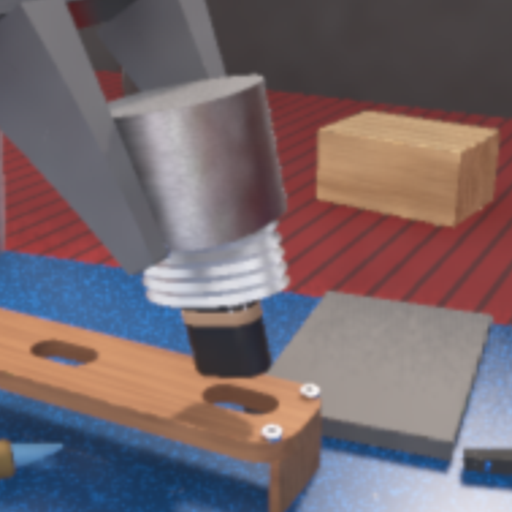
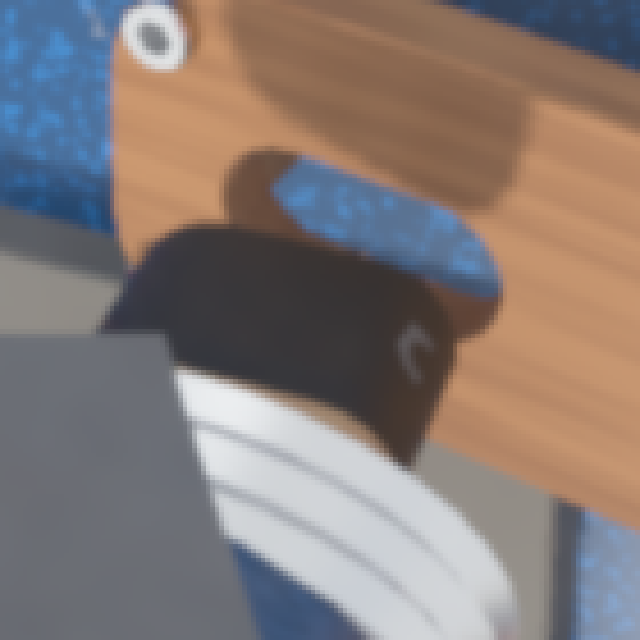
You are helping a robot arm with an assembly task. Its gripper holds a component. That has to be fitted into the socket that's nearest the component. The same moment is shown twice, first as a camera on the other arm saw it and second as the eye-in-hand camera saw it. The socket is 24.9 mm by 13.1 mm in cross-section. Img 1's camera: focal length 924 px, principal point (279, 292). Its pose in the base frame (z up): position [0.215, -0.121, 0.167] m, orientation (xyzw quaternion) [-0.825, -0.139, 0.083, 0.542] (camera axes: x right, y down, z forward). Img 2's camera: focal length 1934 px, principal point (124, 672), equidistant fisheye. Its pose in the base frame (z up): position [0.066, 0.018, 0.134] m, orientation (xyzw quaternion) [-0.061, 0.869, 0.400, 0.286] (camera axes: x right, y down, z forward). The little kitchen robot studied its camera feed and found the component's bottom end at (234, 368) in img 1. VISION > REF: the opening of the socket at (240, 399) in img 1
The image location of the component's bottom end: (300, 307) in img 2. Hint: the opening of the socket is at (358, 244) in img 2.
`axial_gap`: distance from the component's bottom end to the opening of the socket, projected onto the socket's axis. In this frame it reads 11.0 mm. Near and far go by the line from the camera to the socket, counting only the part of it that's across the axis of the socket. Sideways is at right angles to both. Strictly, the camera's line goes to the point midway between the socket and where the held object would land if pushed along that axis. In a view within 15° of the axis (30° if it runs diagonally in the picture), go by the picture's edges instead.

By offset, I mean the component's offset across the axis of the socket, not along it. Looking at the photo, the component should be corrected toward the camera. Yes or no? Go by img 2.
No
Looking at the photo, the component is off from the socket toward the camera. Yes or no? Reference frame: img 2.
Yes
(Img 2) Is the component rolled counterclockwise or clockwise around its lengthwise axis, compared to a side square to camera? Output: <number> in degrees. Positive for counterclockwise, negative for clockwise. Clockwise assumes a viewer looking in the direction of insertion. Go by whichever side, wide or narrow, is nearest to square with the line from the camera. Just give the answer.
18
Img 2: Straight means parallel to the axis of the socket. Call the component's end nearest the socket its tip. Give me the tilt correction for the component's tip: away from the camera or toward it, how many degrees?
Toward the camera, 7°
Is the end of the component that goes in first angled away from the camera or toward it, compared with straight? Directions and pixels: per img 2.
away
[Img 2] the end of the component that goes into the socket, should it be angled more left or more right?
right
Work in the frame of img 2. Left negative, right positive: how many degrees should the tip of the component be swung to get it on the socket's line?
9°
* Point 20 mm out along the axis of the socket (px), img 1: (240, 339)
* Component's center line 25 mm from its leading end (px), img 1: (216, 290)
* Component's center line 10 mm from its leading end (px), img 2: (256, 389)
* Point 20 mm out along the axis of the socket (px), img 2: (226, 391)
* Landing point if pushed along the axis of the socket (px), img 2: (370, 230)
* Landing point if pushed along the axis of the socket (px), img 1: (234, 401)
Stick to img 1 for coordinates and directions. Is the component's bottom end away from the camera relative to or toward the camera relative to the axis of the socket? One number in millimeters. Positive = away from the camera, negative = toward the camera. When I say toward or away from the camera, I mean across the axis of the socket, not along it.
-1
